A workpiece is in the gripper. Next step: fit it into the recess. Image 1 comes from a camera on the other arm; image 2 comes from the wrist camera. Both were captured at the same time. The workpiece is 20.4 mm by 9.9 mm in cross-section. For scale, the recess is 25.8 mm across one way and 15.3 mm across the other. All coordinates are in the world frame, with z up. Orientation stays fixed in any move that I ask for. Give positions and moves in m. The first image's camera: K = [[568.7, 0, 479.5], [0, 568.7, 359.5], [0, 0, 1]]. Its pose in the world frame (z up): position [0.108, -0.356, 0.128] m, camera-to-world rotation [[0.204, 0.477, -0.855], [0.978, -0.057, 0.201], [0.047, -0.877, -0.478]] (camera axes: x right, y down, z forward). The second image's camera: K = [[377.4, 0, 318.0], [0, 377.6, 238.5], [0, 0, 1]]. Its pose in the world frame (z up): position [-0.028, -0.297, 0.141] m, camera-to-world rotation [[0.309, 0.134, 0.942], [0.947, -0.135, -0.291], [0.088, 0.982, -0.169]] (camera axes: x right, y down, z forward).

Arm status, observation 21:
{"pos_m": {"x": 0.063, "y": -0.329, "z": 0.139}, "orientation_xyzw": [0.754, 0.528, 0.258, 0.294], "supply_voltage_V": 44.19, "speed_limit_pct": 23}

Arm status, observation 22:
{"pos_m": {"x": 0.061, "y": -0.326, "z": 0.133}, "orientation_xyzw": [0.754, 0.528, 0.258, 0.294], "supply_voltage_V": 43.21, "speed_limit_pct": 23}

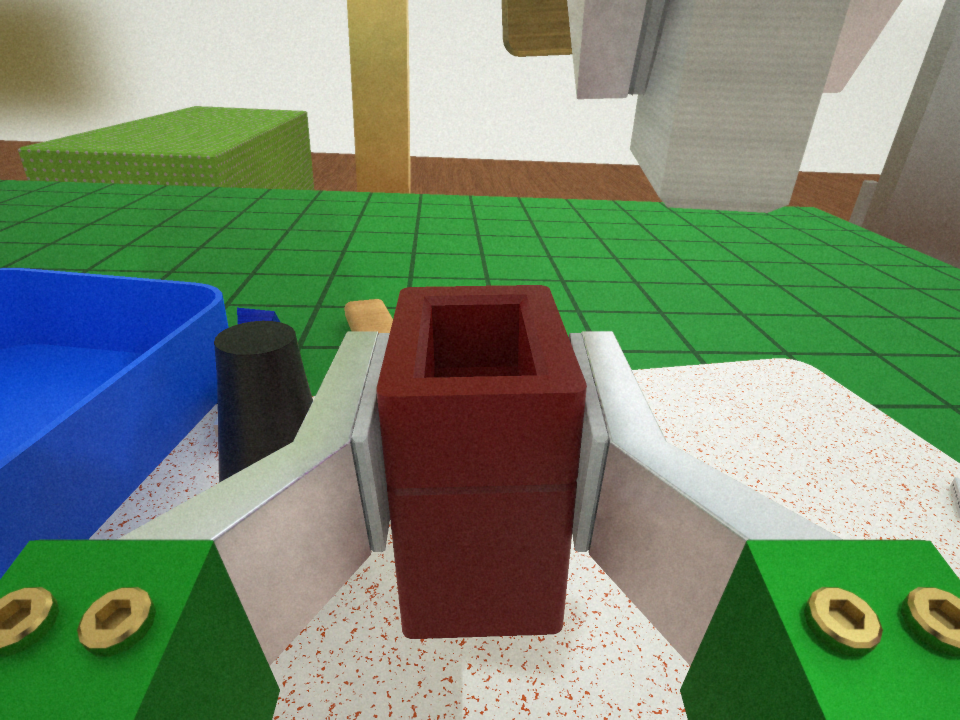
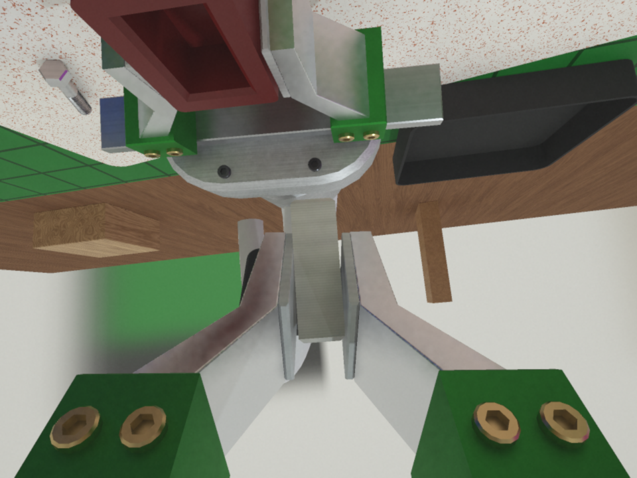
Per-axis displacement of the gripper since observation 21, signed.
{"x": -0.002, "y": 0.003, "z": -0.006}
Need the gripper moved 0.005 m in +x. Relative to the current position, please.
{"x": 0.005, "y": 0.000, "z": 0.000}
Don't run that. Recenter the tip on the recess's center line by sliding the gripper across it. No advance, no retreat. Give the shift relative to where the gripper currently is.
{"x": -0.027, "y": -0.015, "z": -0.001}
